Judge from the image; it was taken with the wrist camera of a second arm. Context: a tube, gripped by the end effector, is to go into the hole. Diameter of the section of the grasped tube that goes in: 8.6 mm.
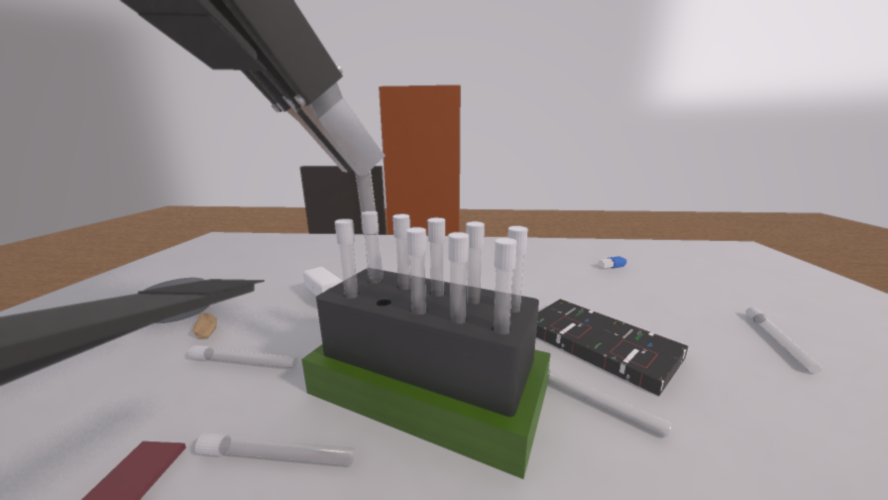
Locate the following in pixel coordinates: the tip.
(377, 278)
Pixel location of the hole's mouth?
(383, 302)
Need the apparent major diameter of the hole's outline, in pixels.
16
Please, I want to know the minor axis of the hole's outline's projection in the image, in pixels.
7
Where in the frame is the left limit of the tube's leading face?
(371, 279)
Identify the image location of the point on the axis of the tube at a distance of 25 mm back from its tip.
(372, 242)
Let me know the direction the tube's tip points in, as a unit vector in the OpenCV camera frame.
[0.04, 0.92, 0.38]
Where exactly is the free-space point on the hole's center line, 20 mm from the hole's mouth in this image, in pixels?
(381, 273)
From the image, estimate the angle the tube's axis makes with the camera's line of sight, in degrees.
64
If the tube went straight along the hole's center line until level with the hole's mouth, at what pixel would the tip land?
(378, 295)
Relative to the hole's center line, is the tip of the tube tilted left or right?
Right
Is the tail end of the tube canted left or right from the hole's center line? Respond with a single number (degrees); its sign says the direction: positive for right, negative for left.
-3
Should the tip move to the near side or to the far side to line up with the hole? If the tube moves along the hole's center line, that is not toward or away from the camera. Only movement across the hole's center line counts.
Near side
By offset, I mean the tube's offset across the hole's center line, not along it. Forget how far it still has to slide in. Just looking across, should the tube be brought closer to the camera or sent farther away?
closer
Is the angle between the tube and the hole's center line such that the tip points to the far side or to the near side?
Far side
